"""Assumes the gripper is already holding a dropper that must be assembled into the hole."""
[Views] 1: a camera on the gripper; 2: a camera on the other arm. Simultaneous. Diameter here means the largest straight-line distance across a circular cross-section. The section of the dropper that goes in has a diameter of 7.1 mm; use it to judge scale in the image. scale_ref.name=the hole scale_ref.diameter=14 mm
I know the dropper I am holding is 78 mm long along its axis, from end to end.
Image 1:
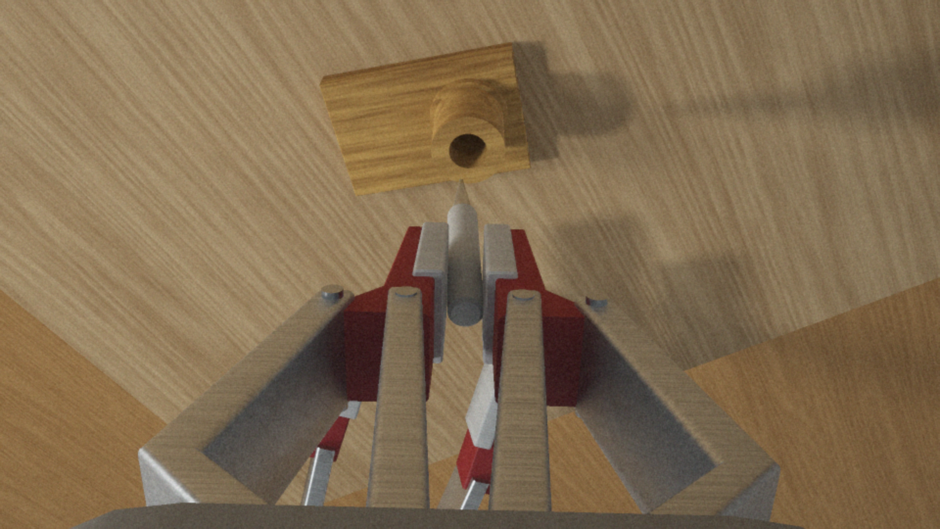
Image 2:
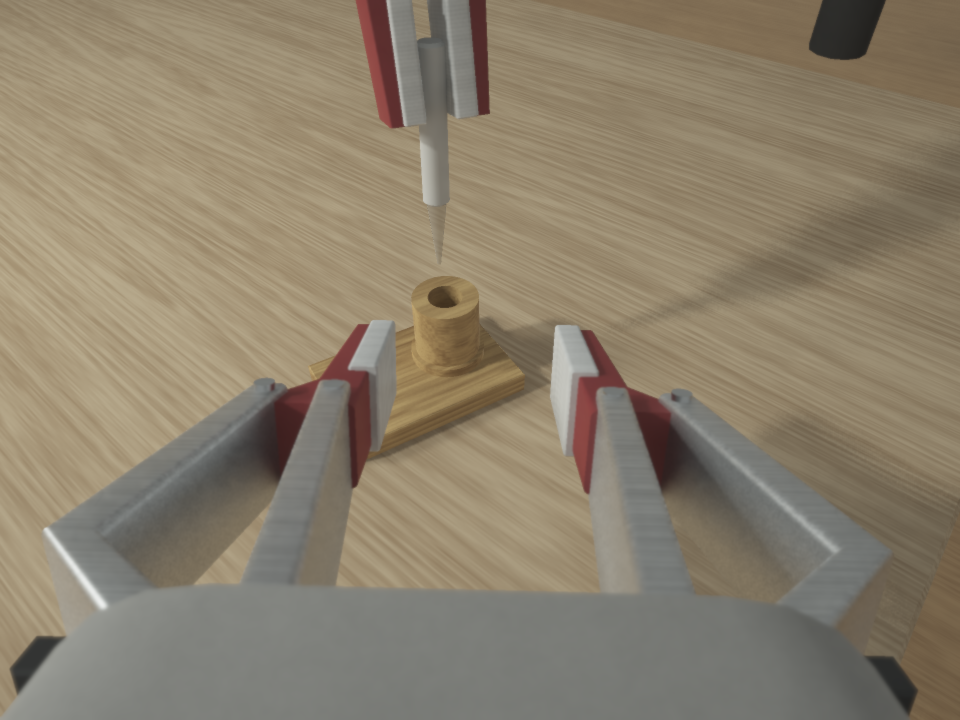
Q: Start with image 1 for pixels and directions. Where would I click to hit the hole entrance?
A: [468, 151]
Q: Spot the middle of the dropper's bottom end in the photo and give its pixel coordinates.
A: [461, 180]
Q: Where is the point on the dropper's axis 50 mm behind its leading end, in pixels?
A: [463, 256]
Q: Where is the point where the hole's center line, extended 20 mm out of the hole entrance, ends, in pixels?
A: [467, 179]
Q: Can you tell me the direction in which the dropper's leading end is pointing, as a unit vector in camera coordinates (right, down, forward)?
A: [-0.03, -0.53, 0.85]
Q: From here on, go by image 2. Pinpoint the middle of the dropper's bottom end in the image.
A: [439, 263]
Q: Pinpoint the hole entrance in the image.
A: [445, 296]
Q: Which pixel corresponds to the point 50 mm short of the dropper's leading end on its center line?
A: [433, 132]
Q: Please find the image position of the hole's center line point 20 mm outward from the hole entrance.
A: [442, 255]
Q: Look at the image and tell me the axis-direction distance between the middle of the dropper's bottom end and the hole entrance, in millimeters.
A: 18.0 mm
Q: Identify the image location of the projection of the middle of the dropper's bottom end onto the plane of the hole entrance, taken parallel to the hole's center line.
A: [441, 300]
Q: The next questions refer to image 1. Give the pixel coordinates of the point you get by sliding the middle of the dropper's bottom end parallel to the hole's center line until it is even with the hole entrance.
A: [462, 155]
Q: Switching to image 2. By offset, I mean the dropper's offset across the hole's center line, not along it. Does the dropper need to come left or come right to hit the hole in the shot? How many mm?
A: Right, 1.6 mm
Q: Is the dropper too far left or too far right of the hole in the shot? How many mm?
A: Left, 1.6 mm
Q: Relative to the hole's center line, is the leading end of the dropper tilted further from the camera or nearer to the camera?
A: Nearer
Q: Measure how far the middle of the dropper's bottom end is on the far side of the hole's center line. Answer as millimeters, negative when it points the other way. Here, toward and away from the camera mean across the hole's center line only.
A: -2.4
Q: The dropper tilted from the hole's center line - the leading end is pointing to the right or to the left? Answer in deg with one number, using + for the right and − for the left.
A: -0.8
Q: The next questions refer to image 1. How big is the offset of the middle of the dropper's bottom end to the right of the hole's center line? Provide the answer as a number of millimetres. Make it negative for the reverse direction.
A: -2.1
